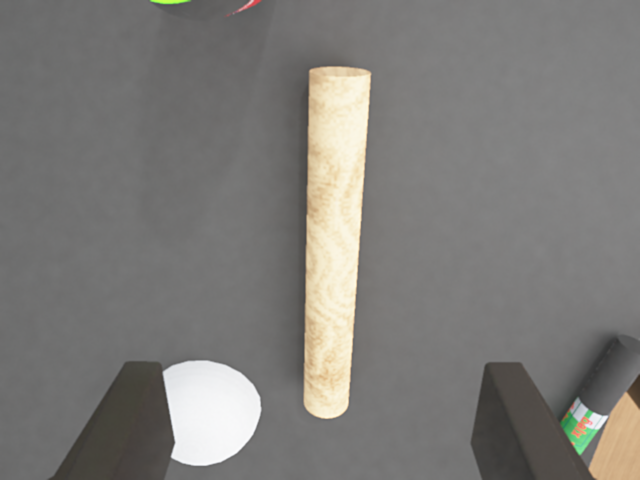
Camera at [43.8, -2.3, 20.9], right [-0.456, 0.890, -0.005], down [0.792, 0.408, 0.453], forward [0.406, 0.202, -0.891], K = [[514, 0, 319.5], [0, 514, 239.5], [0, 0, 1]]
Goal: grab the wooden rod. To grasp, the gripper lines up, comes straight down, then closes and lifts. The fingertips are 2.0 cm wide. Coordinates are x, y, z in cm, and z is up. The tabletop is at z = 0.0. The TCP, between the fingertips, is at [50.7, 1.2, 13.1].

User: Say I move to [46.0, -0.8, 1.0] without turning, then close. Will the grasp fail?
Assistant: No
